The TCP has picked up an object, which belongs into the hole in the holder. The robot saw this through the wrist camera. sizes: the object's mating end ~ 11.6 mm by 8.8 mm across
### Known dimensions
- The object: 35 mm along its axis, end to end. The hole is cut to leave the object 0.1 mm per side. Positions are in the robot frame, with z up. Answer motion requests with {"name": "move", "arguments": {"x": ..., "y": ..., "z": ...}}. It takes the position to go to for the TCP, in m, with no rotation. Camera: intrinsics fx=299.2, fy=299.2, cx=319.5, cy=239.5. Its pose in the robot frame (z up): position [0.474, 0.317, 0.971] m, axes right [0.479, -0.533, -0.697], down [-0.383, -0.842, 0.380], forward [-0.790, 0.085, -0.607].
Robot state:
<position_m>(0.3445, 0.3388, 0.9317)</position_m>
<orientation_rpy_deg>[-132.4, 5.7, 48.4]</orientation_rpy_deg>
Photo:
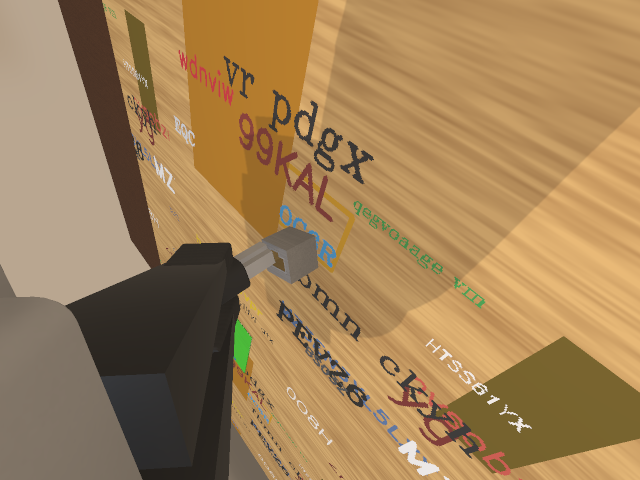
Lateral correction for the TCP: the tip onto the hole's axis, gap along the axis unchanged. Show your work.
Now at (0.3445, 0.3388, 0.9317)
Move by (-0.0001, -0.0058, 0.0000)
x: 0.3445 - 0.0001 = 0.3444
y: 0.3388 - 0.0058 = 0.3330
z: 0.9317 + 0.0000 = 0.9317
Final answer: {"name": "move", "arguments": {"x": 0.3444, "y": 0.3330, "z": 0.9317}}
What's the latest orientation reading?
[-132.4, 5.7, 48.4]
